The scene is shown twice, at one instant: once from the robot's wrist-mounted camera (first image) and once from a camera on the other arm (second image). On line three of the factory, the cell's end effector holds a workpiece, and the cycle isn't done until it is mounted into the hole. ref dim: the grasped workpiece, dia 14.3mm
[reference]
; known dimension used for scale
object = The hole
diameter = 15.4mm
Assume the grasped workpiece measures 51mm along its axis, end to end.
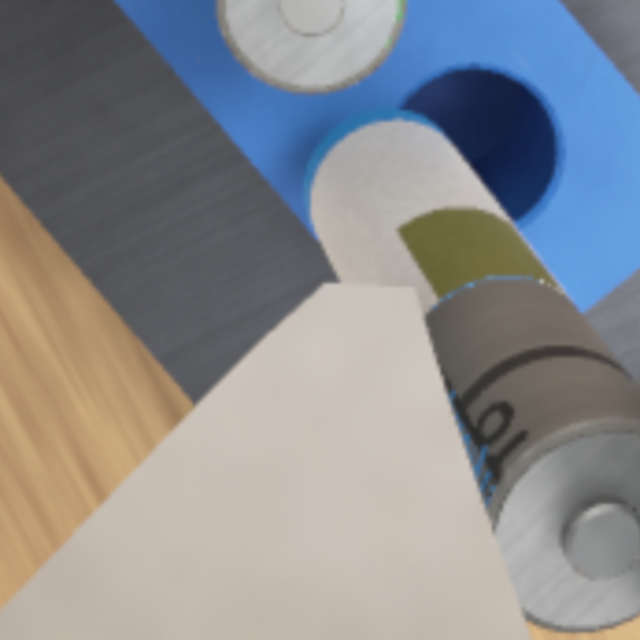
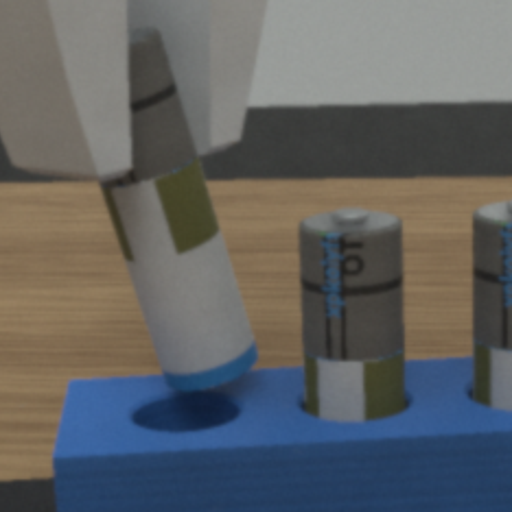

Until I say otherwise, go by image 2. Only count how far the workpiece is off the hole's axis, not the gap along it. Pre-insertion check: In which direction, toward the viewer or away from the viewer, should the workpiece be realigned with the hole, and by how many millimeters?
Toward the viewer, 7.8 mm

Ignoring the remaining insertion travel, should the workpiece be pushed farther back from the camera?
No.

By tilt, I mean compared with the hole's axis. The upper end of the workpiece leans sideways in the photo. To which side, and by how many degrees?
Left, 13°

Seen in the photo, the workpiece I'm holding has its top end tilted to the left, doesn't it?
Yes

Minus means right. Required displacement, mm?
4.2 mm

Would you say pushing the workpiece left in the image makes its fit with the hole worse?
No

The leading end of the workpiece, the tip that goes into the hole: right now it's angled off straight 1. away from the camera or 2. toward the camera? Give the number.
1
